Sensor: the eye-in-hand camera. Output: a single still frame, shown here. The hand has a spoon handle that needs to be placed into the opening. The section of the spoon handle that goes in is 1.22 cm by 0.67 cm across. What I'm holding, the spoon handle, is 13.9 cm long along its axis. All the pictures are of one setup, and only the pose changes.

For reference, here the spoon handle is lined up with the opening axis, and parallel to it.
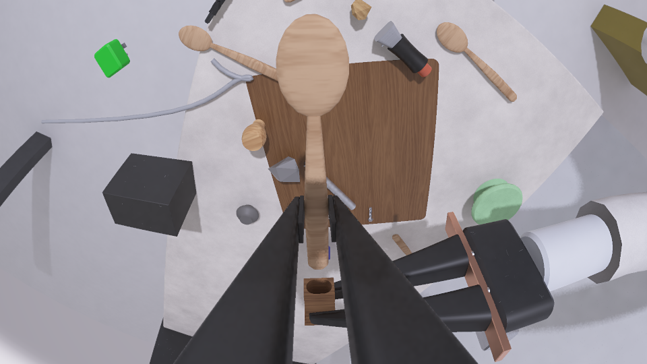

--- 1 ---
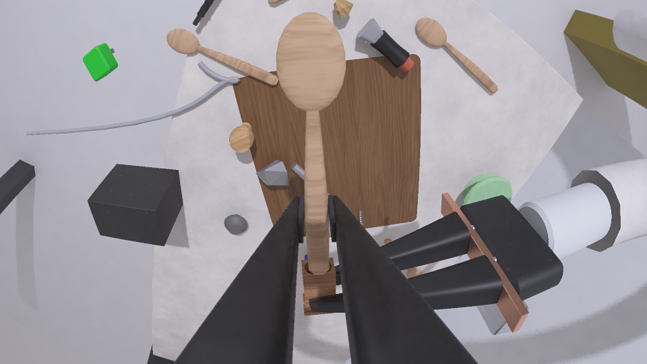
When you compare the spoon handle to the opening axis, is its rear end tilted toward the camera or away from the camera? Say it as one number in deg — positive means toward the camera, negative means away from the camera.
0

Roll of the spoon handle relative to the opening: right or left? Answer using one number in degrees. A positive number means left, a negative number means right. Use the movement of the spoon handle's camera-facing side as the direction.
4

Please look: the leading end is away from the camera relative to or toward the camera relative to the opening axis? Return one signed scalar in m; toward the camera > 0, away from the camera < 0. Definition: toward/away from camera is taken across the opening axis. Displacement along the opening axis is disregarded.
0.007

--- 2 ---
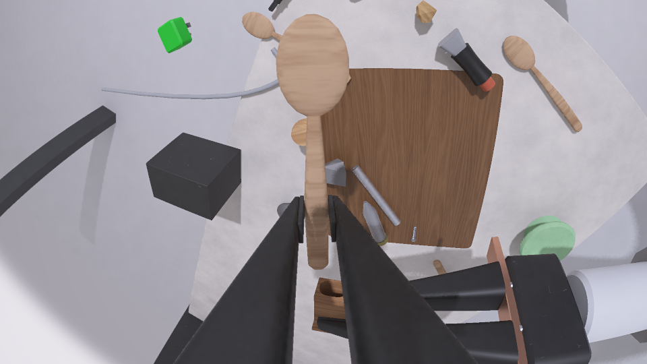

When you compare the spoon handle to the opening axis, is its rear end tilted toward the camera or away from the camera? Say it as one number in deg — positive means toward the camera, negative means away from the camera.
3

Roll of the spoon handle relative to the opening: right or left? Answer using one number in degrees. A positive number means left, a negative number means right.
-13

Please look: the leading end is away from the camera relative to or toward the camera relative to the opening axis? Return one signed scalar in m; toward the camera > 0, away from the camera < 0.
-0.012

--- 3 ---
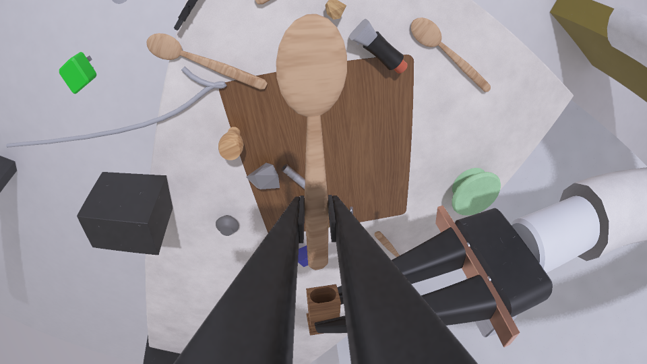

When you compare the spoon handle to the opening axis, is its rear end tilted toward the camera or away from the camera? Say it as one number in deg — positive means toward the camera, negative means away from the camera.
0

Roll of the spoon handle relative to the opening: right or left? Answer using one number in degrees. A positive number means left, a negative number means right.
-6

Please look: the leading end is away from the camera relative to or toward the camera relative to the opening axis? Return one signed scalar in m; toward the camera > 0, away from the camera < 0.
-0.007

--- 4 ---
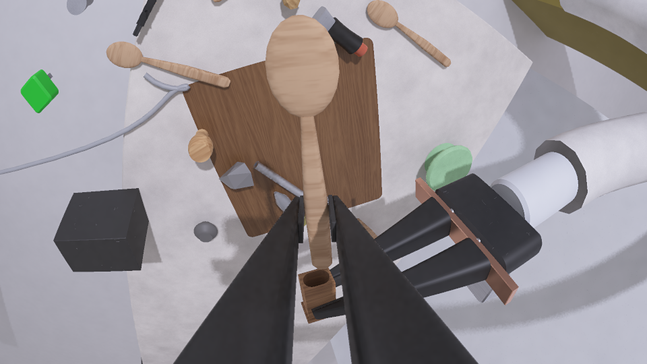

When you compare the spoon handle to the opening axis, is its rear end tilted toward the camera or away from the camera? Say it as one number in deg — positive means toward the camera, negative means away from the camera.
0

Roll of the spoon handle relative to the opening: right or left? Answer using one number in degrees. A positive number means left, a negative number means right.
17

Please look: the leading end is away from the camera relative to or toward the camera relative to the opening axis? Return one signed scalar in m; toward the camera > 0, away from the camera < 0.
-0.001
